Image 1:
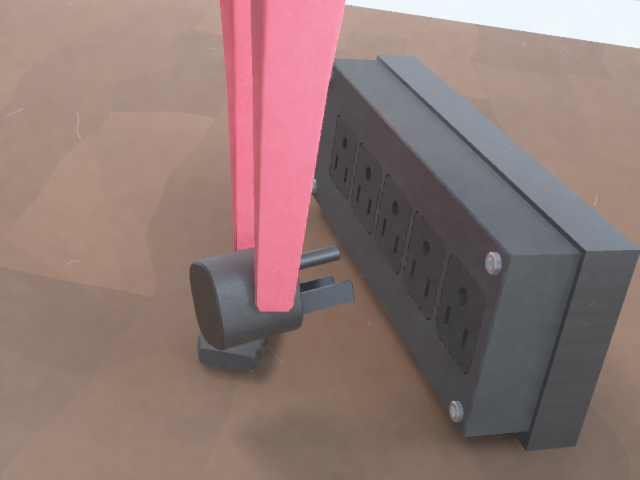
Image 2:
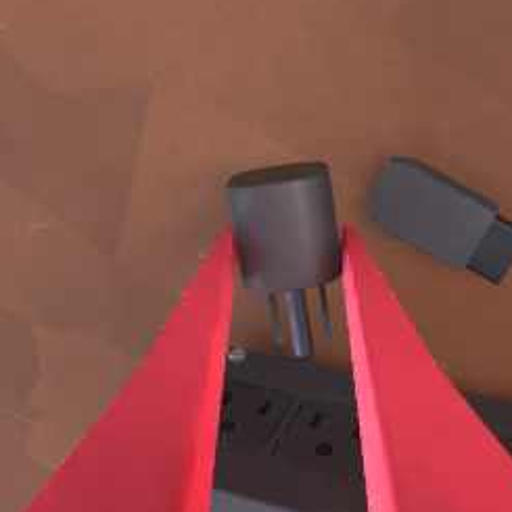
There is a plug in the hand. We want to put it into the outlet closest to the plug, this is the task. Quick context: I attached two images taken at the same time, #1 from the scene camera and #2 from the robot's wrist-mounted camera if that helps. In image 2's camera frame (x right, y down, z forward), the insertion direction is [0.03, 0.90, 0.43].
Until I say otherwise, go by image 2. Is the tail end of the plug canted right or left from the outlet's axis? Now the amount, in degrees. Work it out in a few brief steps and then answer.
Tip at (304, 345)
30 mm back along its center line: (286, 231)
If it were straight, that would be at (302, 237)
The difference has a component of 16.5 px left
At about 4.22 px/mm, that's 16.5 / 4.22 = 3.9 mm
Its tail end leans asin(3.9 / 30) = 7° that way, so its tip points right
Final answer: left, 7 deg

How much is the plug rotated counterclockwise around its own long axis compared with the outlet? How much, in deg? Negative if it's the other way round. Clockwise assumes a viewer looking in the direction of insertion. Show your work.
Across its tip, its midline runs from (277, 349) to (332, 341)
Matched to the outlet, that would run from (279, 344) to (331, 345)
So it's rolled about 22° counterclockwise
Final answer: 22

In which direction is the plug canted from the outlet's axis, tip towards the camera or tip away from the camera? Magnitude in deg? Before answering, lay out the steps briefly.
If it were straight, the plug would be seen about 56° from end-on
It's seen about 67° from end-on
Its tail end leans 67 - 56 = 11° away from the camera, so its tip points towards the camera
Final answer: towards, 11 deg

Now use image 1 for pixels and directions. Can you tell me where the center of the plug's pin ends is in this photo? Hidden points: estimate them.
(340, 271)

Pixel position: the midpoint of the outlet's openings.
(422, 264)

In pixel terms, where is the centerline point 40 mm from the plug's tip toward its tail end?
(219, 302)

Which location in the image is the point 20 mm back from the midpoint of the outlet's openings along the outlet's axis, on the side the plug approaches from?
(365, 266)

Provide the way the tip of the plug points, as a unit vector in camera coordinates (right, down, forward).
[0.89, -0.21, 0.39]

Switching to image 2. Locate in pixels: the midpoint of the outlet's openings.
(331, 436)

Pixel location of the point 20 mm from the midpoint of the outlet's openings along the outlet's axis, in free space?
(332, 378)

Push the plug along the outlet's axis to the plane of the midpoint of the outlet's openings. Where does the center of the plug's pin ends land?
(306, 436)

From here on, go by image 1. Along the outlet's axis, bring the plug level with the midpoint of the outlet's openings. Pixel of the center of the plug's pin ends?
(431, 268)
